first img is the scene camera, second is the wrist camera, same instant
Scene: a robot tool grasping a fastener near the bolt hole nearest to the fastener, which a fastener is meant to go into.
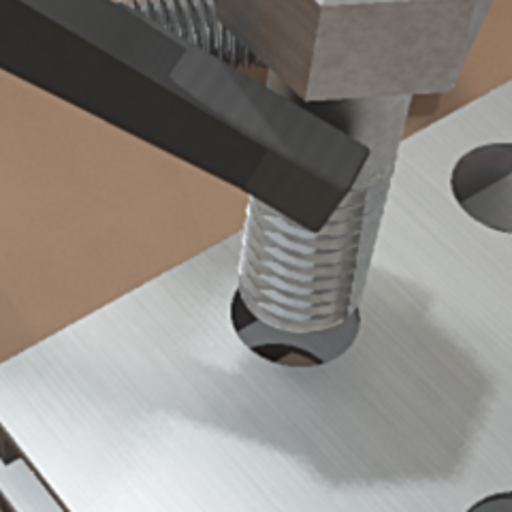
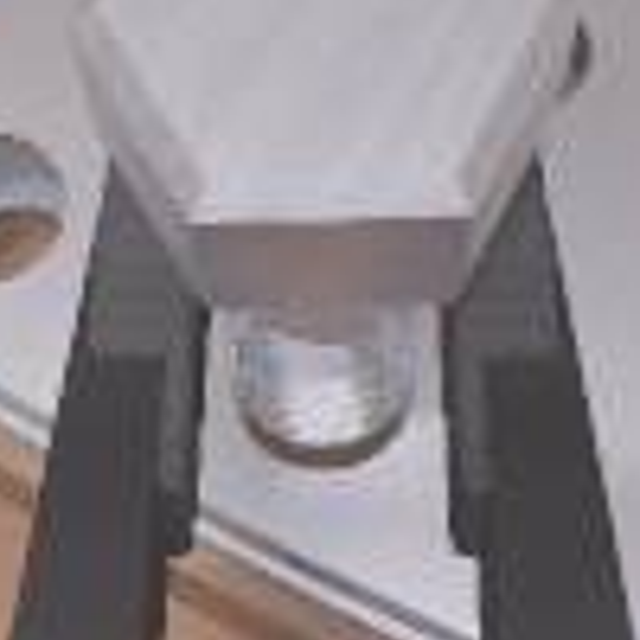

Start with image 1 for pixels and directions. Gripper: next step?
It's lined up and straight, so push it straight in.
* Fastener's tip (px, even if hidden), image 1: (299, 286)
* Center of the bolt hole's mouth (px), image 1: (294, 314)
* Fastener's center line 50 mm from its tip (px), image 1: (345, 55)
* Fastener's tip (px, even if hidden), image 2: (323, 367)
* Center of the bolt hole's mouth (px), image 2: (323, 386)
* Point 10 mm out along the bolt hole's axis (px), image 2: (323, 357)
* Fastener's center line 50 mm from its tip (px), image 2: (324, 166)
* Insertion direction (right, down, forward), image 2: [0.02, 0.58, 0.82]
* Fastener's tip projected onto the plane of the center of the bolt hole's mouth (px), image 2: (323, 387)
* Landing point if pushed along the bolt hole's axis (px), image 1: (294, 314)
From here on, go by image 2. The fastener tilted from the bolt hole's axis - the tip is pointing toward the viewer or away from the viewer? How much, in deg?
0°
